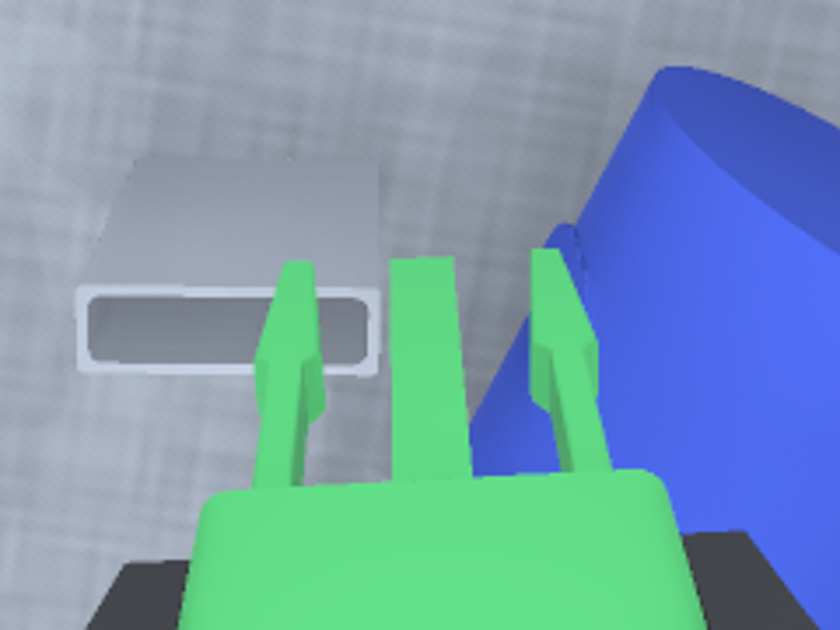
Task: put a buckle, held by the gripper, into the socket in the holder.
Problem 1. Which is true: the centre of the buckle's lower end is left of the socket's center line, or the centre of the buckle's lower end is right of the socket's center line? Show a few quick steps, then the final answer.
Tip at [422, 286], socket at [228, 330]
Gap along the axis ≈ 13.1 mm
Pushed straight in, it lands at [418, 212]
Its miss has a component of 178.7 px right
Scale that way ≈ 9.36 px/mm
Offset = 178.7 / 9.36 = 19.1 mm
So: Right

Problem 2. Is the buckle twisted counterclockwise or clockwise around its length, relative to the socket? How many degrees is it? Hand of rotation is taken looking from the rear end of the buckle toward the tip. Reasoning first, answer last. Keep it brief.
Across its tip, its midline runs from [285, 293] to [560, 279]
Matched to the socket, that would run from [284, 284] to [560, 287]
So it's rolled about 4° counterclockwise
So: Counterclockwise, 4 deg

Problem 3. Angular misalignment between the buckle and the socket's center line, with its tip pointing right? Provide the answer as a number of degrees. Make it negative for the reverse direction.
0

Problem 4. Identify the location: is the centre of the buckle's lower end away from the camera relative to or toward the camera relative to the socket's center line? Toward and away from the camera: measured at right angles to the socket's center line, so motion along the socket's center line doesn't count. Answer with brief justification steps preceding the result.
Tip at [422, 286], socket at [228, 330]
Gap along the axis ≈ 13.1 mm
Pushed straight in, it lands at [418, 212]
Its miss has a component of 131.5 px toward the camera
Scale that way ≈ 8.62 px/mm
Offset = 131.5 / 8.62 = 15.3 mm
So: Toward

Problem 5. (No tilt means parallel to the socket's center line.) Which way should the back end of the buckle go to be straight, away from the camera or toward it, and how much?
Toward the camera, 4 degrees.
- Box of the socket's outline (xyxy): [87, 295, 368, 365]
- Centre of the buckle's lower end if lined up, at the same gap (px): [209, 417]
